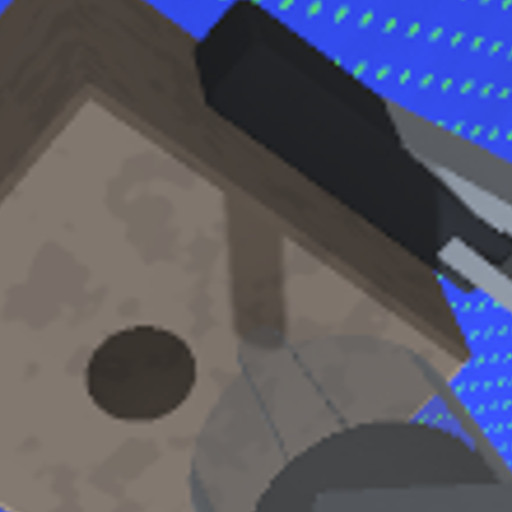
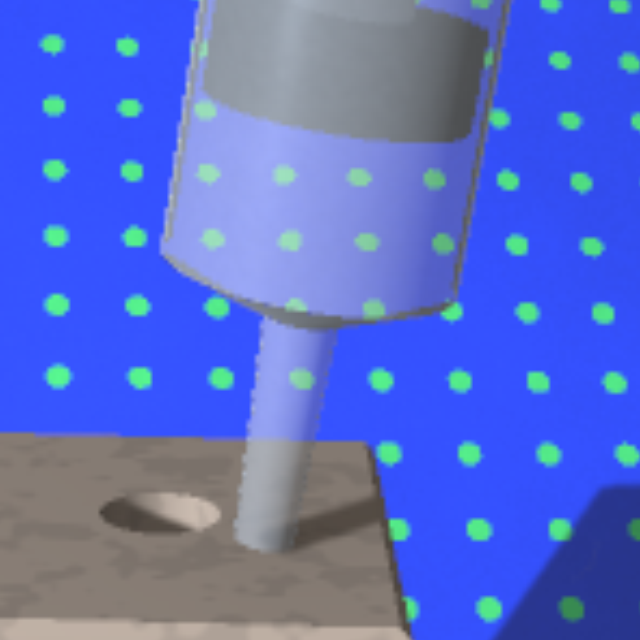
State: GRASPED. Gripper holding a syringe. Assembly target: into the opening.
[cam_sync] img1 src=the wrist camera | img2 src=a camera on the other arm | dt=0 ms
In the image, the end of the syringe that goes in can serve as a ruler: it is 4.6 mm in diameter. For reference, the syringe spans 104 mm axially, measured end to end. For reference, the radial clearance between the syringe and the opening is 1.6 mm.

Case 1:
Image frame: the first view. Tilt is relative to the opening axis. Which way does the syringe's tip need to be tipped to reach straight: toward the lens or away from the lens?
Toward the lens, by 3.3°.

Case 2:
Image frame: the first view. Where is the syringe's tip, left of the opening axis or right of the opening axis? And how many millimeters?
8.6 mm right

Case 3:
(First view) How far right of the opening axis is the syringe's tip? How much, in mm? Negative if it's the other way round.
8.6

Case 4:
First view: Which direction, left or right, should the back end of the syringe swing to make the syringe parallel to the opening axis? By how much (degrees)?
6.6° left

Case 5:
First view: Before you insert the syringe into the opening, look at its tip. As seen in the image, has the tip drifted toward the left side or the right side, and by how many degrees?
The left side, 6.6 degrees
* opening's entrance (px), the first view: (141, 374)
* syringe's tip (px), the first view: (262, 350)
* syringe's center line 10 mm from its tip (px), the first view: (298, 412)
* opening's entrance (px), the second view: (160, 513)
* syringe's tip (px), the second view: (263, 539)
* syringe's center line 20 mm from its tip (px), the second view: (315, 233)
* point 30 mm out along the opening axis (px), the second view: (170, 55)
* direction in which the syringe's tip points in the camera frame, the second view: [-0.15, 0.97, 0.21]
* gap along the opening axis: 0.4 mm
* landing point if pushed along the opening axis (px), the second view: (263, 545)
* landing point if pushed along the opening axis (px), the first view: (261, 347)

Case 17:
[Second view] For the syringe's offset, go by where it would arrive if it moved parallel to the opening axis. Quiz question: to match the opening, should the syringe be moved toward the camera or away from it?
Away from it

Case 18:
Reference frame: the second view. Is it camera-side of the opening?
Yes.

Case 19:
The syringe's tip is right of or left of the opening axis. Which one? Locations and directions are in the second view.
right

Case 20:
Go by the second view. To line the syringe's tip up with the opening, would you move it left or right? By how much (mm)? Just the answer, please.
6.6 mm left
